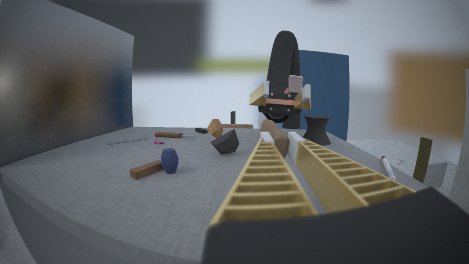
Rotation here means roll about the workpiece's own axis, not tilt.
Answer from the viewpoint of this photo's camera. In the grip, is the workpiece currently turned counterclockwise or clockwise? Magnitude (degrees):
Clockwise, 11°
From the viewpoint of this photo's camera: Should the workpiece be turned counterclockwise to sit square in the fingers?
Yes
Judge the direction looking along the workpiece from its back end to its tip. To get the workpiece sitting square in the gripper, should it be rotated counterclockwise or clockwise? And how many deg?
Counterclockwise, 11°
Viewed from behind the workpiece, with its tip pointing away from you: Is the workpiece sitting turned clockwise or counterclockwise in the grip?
Clockwise
